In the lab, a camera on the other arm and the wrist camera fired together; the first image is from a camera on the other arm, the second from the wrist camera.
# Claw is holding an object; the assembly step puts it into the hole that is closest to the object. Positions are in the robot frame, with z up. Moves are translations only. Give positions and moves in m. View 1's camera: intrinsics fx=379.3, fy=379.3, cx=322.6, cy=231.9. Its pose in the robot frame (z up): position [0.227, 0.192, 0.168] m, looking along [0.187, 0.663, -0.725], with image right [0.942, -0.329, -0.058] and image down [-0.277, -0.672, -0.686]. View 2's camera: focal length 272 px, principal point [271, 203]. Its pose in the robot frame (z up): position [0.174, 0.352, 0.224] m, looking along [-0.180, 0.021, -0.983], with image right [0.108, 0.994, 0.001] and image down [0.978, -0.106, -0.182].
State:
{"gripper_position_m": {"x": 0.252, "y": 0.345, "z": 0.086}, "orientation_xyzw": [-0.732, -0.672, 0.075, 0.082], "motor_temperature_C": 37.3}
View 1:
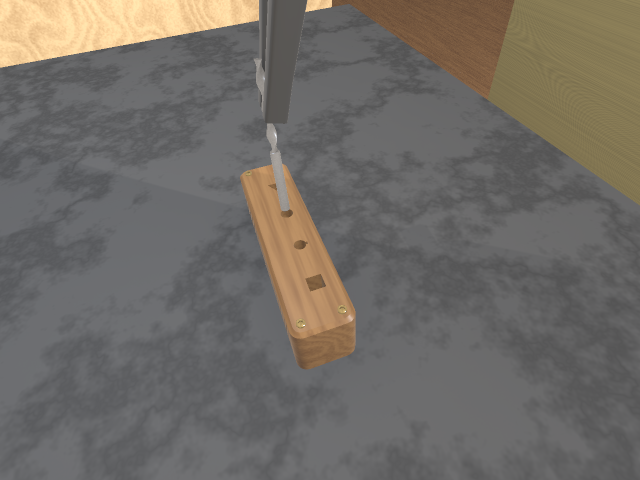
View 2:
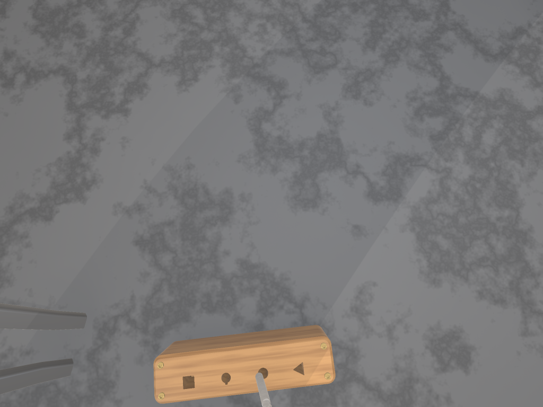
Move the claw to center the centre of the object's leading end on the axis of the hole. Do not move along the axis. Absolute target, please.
{"x": 0.253, "y": 0.347, "z": 0.086}
